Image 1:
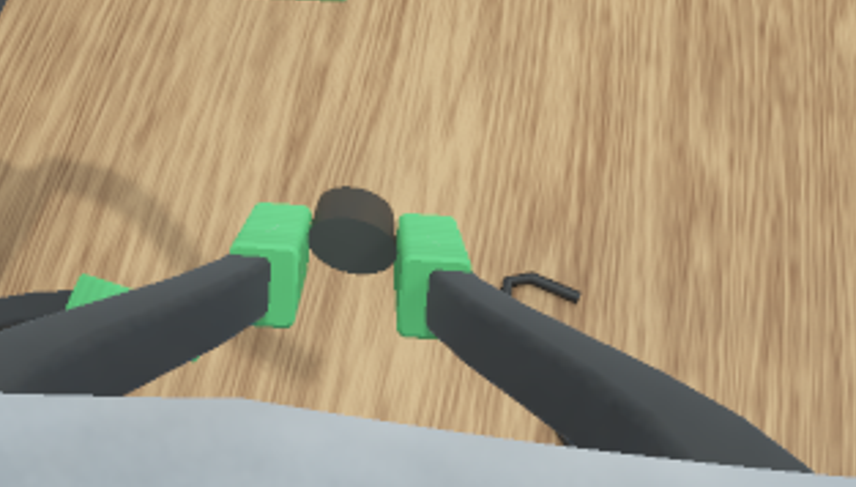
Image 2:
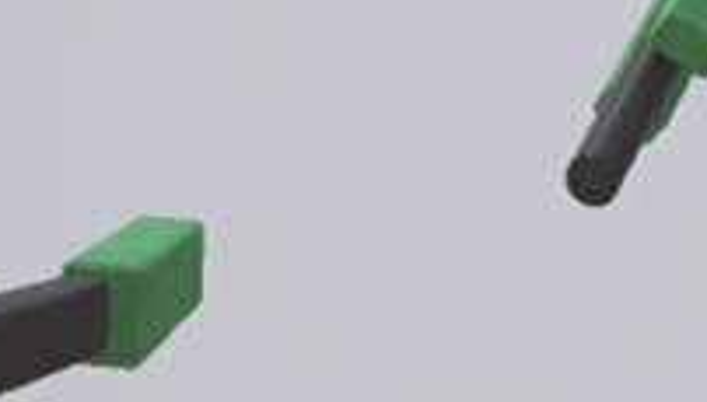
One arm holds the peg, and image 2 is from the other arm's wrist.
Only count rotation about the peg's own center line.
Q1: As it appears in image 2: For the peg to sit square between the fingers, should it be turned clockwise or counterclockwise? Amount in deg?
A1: Clockwise, 9.9°
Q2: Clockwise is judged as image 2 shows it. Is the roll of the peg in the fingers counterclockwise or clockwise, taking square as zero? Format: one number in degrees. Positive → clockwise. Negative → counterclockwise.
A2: -9.9
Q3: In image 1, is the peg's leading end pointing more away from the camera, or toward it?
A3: Away
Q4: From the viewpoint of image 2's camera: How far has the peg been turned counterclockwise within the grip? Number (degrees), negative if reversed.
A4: 9.9
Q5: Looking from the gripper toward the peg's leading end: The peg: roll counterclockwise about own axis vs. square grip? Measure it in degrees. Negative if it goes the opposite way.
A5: -9.9
